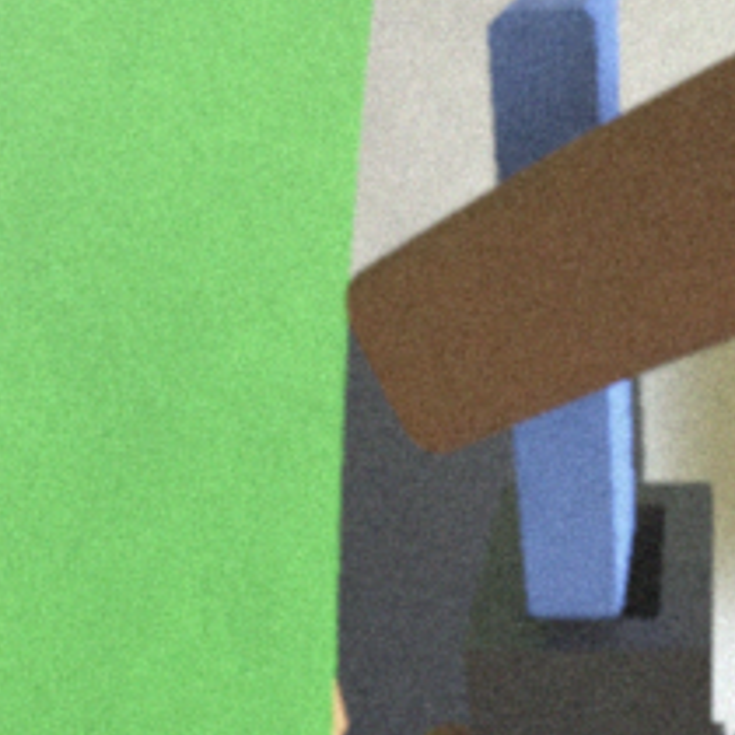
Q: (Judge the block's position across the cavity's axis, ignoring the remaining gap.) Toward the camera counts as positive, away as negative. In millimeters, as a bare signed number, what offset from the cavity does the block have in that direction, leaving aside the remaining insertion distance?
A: 3.5

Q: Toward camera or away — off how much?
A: 3.5 mm toward the camera.

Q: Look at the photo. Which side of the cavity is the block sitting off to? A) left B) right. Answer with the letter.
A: A

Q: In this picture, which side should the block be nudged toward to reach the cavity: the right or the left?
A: It should be nudged toward the right.

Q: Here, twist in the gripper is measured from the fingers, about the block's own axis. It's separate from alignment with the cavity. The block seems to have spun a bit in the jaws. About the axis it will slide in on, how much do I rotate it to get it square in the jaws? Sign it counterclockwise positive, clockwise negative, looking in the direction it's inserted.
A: -31°

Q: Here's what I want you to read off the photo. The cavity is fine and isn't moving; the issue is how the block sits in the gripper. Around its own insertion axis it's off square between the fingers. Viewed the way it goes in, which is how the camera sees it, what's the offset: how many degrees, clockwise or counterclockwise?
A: 31 degrees counterclockwise
